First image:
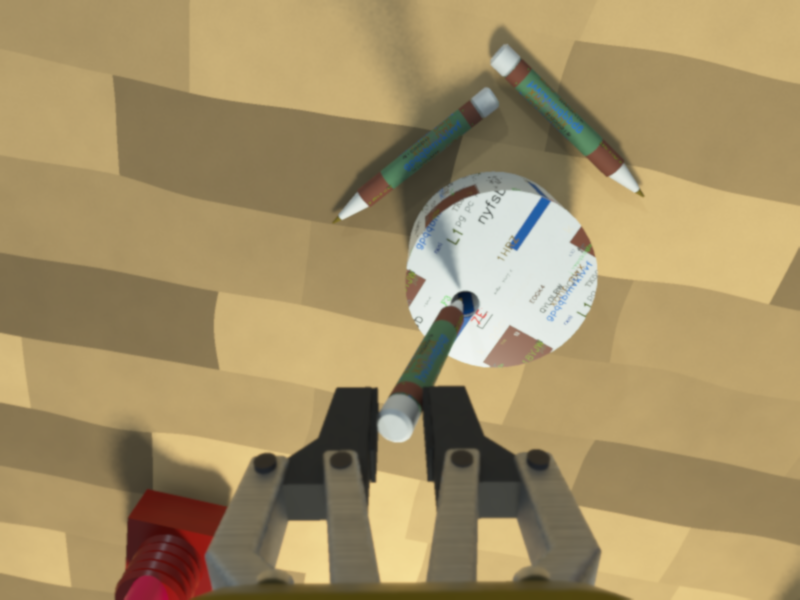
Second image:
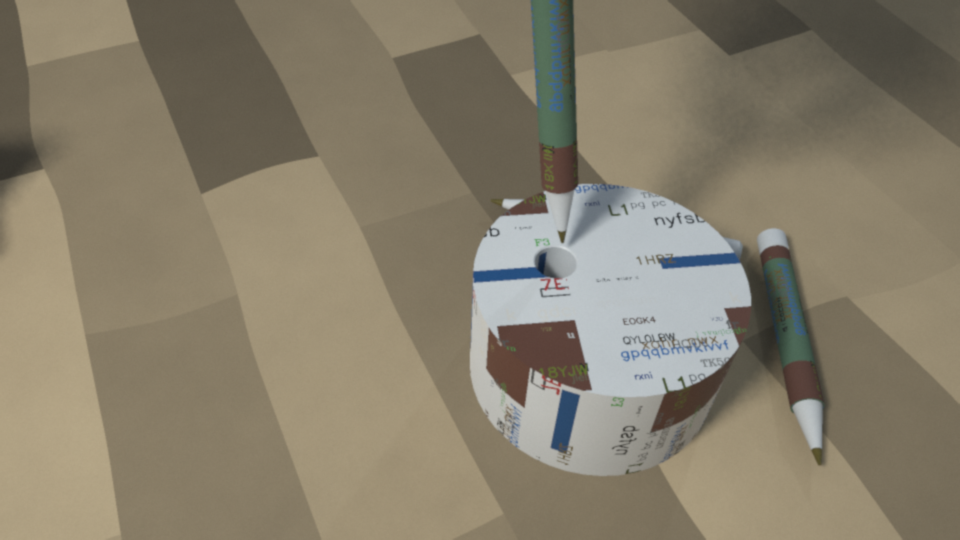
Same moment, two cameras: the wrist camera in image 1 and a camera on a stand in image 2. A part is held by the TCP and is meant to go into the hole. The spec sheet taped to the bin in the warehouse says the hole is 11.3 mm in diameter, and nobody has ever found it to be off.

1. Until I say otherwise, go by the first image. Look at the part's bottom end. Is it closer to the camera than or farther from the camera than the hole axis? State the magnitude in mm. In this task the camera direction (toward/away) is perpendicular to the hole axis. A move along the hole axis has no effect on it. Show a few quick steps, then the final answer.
The first image: leading end at [460, 299], hole at [465, 304]
The second image: leading end at [562, 242], hole at [555, 261]
Let g be the gap along the axis, d the offset away from the first image's camera, and s the offset to the right in the first image
s ≈ -1.3 mm
In the first image it looks -2.0 mm out along the axis: 0.41 g + 0.91 d + 0.01 s = -2.0
In the second image it looks 5.4 mm out along the axis: 0.67 g - 0.62 d - 0.41 s = 5.4
Solving: g = 3.7 mm, d = -3.9 mm
=> Closer, 3.9 mm
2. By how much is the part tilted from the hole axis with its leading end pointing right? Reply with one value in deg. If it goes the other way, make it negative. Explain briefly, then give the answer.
Leading end at [460, 299]
50 mm back along its center line: [429, 359]
If it were straight, that would be at [470, 366]
The difference has a component of 40.0 px left
At about 3.39 px/mm, that's 40.0 / 3.39 = 11.8 mm
Its rear end leans asin(11.8 / 50) = 14° that way, so its leading end points right
=> 14
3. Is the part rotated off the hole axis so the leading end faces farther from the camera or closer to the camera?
Farther
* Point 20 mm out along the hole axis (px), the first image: [468, 326]
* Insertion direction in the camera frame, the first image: [0.06, -0.38, 0.92]
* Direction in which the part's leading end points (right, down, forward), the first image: [0.30, -0.35, 0.89]
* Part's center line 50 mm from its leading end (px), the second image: [554, 65]
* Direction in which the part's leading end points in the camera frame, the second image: [0.10, 0.79, 0.61]
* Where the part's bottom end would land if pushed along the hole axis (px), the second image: [561, 251]
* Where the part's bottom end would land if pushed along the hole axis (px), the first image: [460, 295]
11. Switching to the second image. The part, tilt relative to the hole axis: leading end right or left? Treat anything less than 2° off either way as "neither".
Right
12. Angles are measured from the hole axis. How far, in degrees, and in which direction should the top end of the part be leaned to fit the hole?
9° to the right
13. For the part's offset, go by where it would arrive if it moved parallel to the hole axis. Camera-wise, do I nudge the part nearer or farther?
nearer
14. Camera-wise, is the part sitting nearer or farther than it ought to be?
farther
